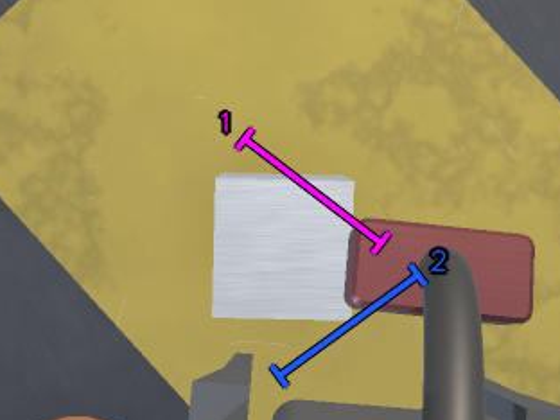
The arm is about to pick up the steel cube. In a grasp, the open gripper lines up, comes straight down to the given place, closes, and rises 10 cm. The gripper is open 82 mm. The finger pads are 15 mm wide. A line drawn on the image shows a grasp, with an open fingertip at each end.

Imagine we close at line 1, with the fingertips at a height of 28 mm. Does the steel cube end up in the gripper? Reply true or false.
false
